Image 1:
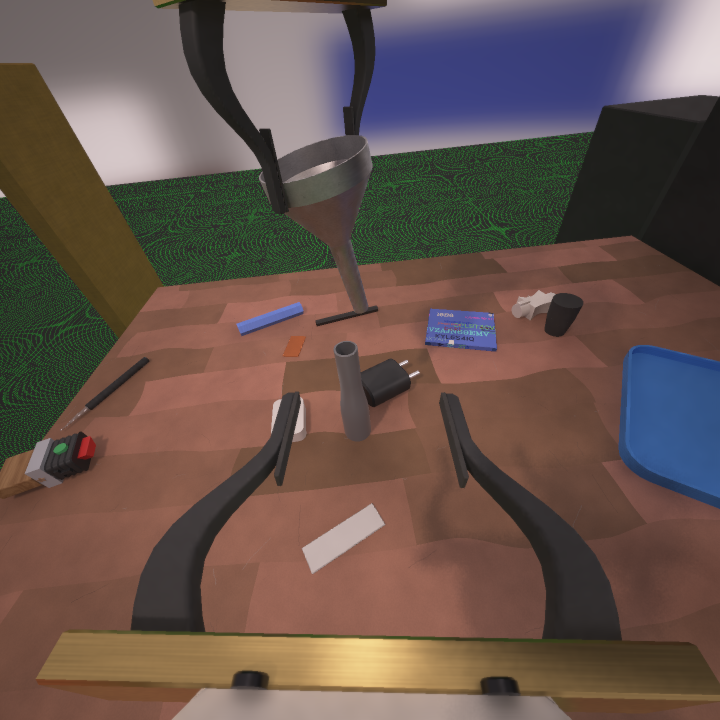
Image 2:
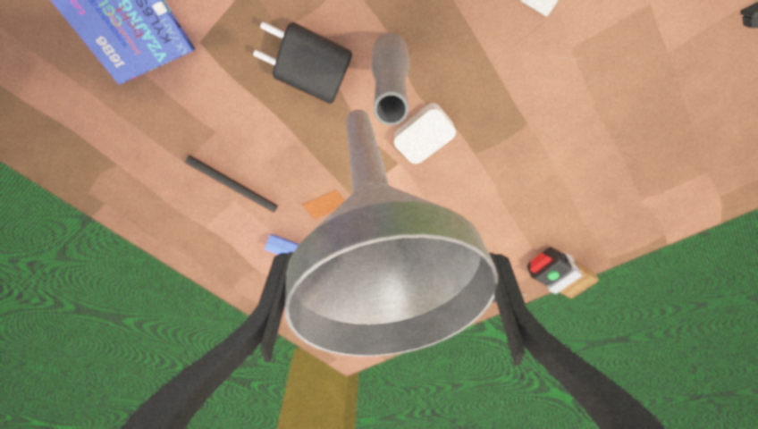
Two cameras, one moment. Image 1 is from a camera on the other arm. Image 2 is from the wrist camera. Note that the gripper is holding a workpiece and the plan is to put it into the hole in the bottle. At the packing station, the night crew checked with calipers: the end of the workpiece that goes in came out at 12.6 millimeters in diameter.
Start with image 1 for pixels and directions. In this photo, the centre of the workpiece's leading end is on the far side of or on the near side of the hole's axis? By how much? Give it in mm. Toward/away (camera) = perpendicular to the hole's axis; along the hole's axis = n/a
far side, 6.9 mm
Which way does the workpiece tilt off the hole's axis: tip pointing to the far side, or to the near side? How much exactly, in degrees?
far side, 3 degrees
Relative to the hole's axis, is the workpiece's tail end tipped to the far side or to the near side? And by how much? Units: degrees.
near side, 3 degrees
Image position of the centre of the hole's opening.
(345, 348)
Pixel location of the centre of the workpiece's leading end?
(361, 308)
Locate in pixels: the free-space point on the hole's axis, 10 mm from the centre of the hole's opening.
(343, 337)
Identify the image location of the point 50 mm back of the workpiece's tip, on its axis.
(338, 238)
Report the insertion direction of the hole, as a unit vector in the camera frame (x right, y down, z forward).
[0.08, 0.72, 0.69]
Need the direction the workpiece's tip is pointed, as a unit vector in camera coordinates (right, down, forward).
[0.25, 0.65, 0.72]
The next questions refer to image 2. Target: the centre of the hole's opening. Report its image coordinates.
(391, 109)
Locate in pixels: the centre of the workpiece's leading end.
(357, 120)
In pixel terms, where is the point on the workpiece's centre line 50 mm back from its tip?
(373, 199)
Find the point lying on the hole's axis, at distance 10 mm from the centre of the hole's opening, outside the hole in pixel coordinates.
(391, 117)
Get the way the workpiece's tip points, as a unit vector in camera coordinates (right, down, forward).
[-0.14, -0.69, 0.71]
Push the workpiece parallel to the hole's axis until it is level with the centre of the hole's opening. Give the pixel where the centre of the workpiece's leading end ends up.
(361, 96)
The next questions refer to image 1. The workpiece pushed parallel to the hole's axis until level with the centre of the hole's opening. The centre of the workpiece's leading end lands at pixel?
(364, 339)
